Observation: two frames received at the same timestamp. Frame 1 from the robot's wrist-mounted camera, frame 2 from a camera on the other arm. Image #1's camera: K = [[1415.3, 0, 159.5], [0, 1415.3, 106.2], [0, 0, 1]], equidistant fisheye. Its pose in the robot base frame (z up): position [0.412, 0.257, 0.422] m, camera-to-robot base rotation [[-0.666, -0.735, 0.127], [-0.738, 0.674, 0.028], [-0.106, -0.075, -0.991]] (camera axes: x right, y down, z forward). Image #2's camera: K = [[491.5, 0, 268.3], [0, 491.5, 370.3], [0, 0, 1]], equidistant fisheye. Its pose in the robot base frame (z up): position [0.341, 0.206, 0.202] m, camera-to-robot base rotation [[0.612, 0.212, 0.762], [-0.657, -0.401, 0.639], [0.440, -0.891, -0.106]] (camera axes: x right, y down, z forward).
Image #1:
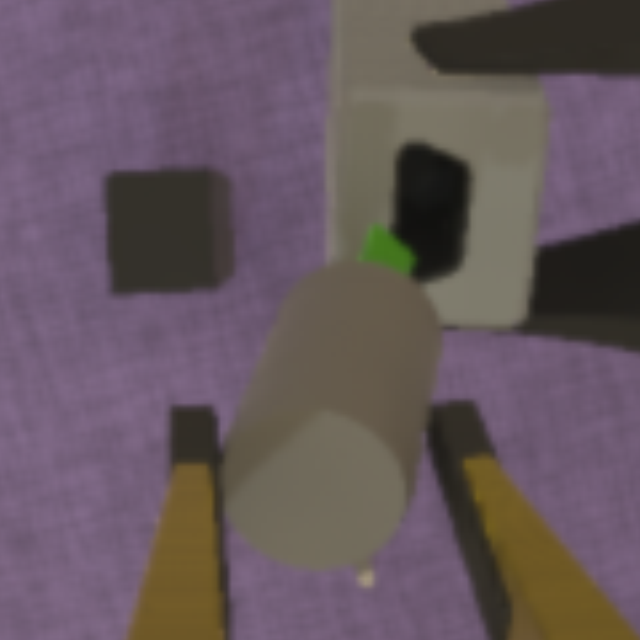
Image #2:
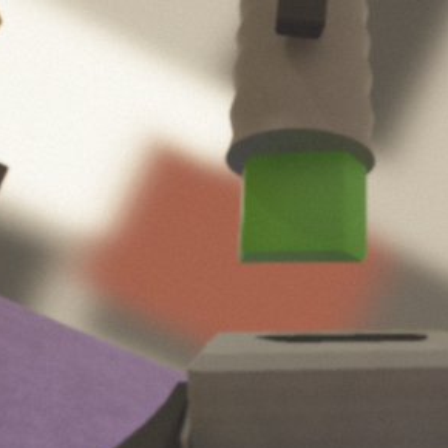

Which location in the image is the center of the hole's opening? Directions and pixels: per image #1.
(430, 217)
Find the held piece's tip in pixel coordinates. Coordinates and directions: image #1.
(373, 289)
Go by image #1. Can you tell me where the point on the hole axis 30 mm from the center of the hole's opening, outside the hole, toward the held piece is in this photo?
(446, 319)
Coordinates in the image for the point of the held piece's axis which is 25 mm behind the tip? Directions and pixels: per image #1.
(348, 370)
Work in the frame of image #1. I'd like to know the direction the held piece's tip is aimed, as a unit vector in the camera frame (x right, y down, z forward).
[0.26, -0.32, 0.91]
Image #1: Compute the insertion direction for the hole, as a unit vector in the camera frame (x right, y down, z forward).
[0.10, -0.39, 0.92]
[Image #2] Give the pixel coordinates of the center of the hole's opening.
(347, 337)
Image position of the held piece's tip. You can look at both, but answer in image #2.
(297, 256)
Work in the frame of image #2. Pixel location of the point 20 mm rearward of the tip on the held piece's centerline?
(300, 142)
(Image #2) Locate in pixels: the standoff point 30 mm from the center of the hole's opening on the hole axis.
(343, 128)
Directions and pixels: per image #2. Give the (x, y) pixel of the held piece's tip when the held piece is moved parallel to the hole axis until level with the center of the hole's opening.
(298, 333)
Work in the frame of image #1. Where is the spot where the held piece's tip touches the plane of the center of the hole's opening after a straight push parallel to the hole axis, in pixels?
(370, 250)
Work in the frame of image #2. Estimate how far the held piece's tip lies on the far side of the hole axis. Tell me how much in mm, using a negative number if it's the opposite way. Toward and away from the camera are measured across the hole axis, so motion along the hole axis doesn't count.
8.0
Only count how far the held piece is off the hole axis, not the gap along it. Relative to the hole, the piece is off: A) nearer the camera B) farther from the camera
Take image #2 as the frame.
B
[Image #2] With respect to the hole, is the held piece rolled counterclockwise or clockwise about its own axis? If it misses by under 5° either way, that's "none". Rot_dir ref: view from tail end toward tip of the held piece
Clockwise
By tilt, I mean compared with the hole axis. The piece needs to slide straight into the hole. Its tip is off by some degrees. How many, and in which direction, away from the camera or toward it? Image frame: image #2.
10 degrees, toward the camera.
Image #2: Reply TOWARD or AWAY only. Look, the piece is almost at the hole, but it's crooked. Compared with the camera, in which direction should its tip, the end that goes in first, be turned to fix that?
AWAY
